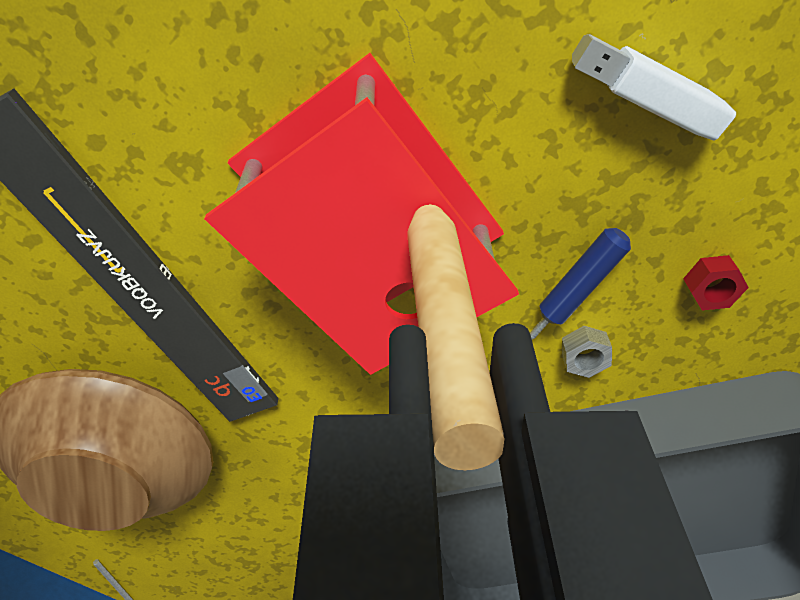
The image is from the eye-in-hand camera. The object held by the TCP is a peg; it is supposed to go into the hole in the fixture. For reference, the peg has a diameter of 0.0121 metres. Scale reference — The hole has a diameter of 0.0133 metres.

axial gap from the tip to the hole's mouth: 1.3 mm
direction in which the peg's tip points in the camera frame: [-0.06, -0.62, 0.78]
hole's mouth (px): [408, 301]
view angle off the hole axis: 39°
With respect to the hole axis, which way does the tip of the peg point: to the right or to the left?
left
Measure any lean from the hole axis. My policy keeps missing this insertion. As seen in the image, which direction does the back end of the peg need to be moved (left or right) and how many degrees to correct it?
Left, 3 degrees
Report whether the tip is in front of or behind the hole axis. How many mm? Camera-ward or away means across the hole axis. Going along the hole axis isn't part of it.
27.7 mm in front
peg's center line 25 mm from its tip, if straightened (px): [434, 276]
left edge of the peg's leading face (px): [413, 219]
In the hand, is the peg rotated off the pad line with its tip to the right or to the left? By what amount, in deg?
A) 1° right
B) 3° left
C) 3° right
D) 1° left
B
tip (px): [429, 218]
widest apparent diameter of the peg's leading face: 32 px
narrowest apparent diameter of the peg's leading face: 27 px
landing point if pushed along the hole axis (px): [428, 215]
